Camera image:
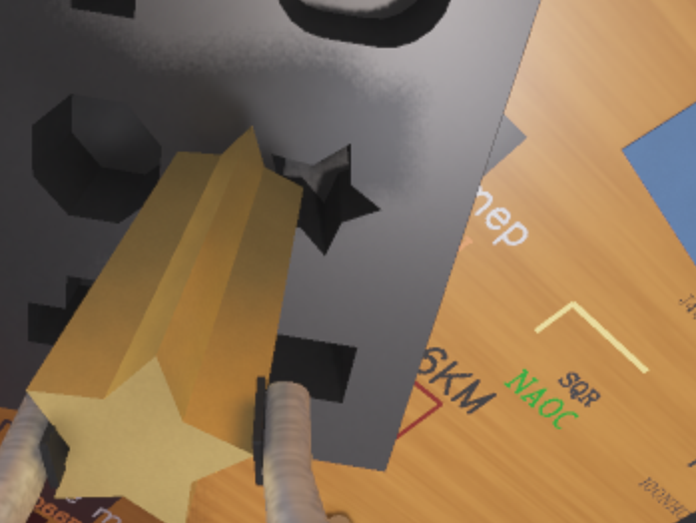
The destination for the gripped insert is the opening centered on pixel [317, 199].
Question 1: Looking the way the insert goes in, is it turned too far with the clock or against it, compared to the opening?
Against it
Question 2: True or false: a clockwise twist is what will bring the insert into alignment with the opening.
True
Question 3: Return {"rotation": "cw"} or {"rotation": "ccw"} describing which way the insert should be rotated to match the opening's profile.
{"rotation": "cw"}
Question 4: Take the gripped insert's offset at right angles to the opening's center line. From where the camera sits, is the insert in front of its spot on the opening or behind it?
in front
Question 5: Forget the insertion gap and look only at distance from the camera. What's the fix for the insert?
Move it away from the camera.
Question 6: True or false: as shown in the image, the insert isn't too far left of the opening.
False
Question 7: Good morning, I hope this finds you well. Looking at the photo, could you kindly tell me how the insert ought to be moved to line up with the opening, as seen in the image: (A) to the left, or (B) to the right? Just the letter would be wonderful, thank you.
B
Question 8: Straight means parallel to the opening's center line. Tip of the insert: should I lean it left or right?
Left.
